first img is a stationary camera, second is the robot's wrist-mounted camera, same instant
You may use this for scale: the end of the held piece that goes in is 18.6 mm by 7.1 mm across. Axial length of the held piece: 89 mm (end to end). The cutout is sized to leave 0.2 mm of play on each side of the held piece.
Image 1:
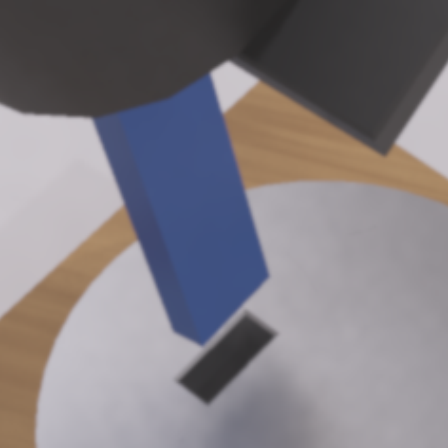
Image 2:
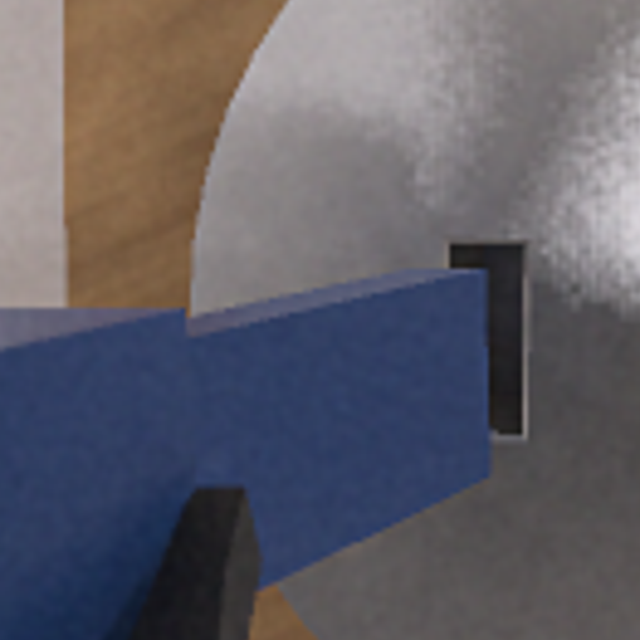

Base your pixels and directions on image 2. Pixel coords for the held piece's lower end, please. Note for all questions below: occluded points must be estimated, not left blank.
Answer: (455, 371)
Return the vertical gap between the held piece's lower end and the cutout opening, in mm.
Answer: 17 mm
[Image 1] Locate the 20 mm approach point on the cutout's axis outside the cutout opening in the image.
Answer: (222, 298)
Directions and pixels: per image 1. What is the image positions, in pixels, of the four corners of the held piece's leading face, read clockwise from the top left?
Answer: (241, 269), (265, 280), (203, 345), (179, 333)
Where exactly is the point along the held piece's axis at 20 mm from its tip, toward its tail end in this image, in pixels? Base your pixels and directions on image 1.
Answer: (195, 226)
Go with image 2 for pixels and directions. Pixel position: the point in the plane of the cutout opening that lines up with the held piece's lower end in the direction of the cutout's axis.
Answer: (485, 341)
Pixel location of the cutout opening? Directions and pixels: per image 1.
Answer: (226, 356)
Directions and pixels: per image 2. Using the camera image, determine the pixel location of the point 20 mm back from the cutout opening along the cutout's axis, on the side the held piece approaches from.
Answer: (449, 374)
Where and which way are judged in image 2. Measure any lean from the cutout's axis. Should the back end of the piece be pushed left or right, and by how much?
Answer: Right, 15°
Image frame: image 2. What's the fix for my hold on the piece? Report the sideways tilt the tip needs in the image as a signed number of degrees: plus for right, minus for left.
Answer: -15°
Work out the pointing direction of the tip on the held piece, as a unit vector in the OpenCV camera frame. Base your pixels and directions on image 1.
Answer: [0.19, 0.59, 0.78]
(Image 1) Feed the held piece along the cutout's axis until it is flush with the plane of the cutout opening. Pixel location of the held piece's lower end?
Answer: (226, 356)
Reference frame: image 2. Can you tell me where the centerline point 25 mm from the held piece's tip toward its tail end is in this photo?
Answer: (320, 417)
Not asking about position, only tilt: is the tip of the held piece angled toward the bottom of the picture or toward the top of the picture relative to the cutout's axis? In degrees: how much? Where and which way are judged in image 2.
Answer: Down, 1°
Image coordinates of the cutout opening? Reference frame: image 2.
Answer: (485, 340)
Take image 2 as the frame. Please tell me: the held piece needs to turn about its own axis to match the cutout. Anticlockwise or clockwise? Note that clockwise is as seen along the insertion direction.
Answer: Clockwise
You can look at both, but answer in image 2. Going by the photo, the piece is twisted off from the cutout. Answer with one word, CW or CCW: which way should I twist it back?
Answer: CW
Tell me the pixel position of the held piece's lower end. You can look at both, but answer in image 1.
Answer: (222, 307)
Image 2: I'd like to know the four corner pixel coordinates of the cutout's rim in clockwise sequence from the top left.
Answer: (449, 244), (523, 245), (521, 435), (448, 433)
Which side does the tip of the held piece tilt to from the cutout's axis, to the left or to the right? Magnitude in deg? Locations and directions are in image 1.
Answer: Right, 10°
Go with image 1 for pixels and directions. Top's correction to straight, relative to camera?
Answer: 11° toward the camera.
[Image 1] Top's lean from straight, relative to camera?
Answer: 11° away from the camera.
